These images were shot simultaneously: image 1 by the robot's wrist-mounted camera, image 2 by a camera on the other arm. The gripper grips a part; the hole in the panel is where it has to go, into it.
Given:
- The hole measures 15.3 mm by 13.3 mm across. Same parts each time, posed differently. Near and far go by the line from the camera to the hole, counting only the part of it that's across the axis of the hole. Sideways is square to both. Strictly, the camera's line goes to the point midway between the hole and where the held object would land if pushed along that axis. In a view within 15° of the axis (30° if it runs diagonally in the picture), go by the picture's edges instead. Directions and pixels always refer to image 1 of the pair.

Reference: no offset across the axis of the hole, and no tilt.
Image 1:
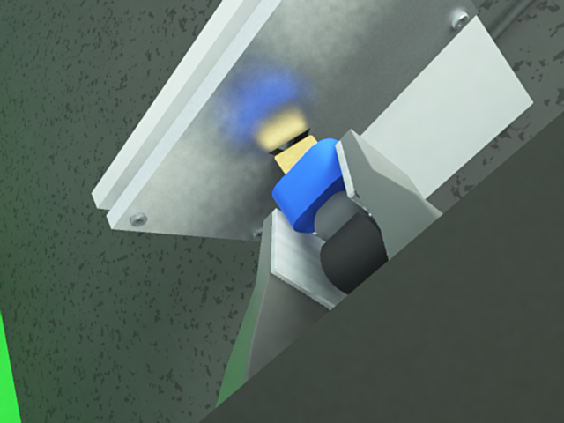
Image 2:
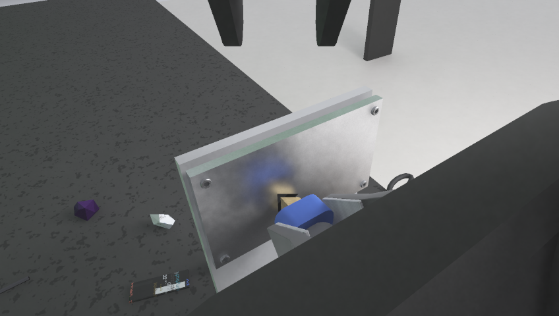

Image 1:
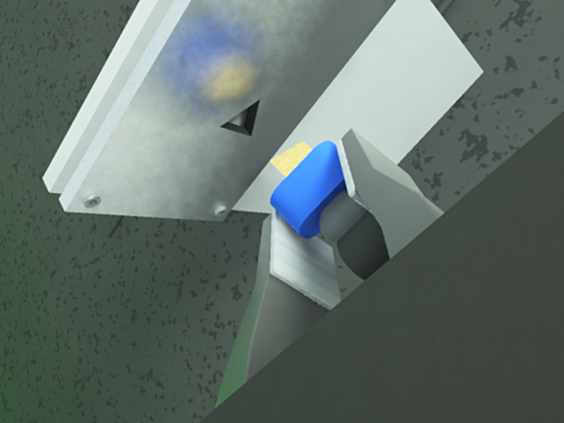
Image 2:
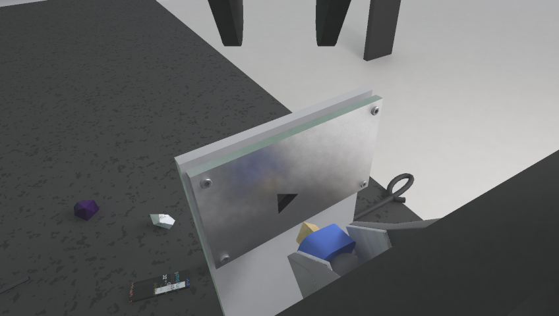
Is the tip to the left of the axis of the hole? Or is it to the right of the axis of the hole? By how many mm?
2.4 mm right
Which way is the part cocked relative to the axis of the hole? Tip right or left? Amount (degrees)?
6° left
